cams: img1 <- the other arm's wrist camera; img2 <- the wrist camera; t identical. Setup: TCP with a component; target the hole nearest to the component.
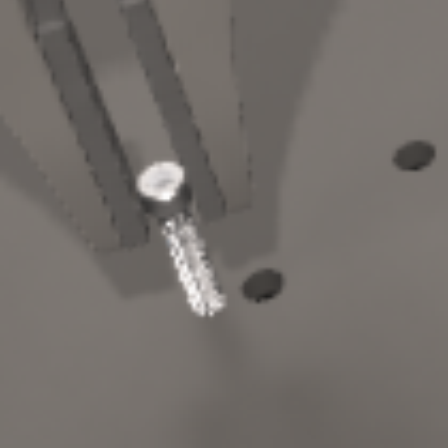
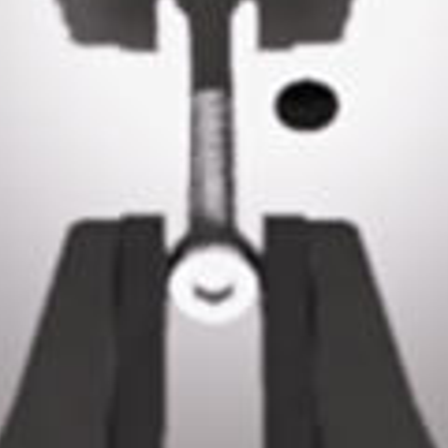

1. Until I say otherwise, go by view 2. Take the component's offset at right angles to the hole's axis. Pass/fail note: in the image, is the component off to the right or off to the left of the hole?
Off to the left
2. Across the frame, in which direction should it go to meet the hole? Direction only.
right
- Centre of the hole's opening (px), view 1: [262, 285]
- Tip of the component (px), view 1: [209, 303]
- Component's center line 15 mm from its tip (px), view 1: [163, 187]
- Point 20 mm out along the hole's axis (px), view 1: [204, 126]
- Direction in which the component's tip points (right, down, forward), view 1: [0.24, 0.63, 0.74]
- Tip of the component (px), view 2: [213, 111]
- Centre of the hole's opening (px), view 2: [306, 106]
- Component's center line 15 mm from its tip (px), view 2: [213, 276]
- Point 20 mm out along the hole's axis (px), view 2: [318, 332]
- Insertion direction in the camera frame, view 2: [0.02, -0.51, 0.86]
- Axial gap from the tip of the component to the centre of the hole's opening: 0.1 mm
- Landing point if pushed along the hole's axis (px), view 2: [213, 110]
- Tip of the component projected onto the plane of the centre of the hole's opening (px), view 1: [210, 304]
